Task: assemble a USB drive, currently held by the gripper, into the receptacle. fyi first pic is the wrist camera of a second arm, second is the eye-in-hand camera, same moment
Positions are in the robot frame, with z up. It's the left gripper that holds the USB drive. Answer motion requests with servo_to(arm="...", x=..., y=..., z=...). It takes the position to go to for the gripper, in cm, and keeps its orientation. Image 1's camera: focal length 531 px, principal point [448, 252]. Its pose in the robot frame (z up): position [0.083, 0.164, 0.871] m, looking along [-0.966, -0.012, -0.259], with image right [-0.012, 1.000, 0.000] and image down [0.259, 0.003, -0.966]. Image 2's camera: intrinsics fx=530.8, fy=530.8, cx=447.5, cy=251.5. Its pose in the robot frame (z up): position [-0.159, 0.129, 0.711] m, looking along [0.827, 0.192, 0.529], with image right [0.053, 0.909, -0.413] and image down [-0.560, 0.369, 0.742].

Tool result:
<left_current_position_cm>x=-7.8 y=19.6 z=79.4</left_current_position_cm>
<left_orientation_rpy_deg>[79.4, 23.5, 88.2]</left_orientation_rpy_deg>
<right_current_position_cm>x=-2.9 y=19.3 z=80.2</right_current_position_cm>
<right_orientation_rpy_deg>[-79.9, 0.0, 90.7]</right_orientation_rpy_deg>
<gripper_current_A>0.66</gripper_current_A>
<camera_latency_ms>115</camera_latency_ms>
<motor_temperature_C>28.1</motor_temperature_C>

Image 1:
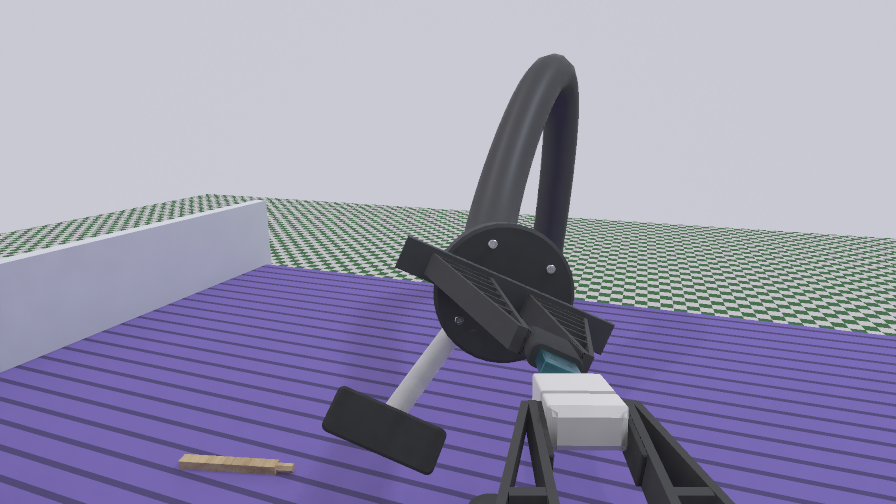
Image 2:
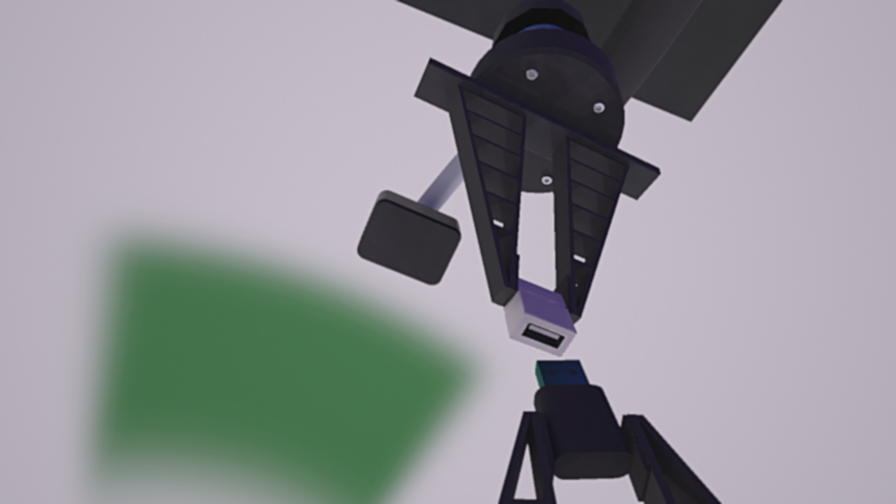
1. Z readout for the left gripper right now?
79.4 cm

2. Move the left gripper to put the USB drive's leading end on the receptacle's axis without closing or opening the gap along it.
servo_to(arm="left", x=-7.8, y=19.5, z=79.4)

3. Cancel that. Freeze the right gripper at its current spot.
servo_to(arm="right", x=-2.9, y=19.3, z=80.2)

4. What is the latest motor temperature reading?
28.1 C
